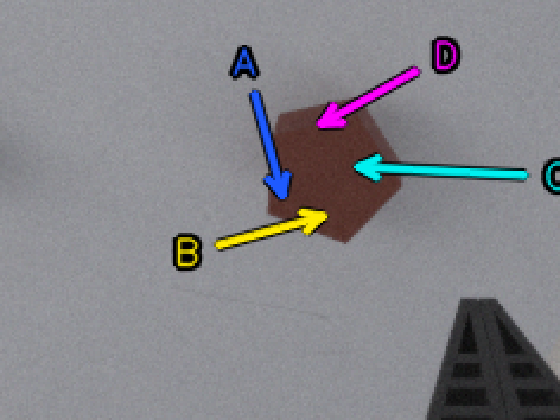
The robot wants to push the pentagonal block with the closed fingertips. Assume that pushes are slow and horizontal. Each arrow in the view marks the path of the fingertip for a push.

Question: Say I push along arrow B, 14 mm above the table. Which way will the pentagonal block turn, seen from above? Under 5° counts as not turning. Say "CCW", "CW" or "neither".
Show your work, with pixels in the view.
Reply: The push goes from (219, 244) to (322, 216).
In the view, it goes mostly right.
The center of mass is at (330, 167). Projected to the push's height, it's at (330, 172).
The push's line passes below the center of mass.
Pushing right, below the center of mass, turns it counterclockwise.
Answer: CCW
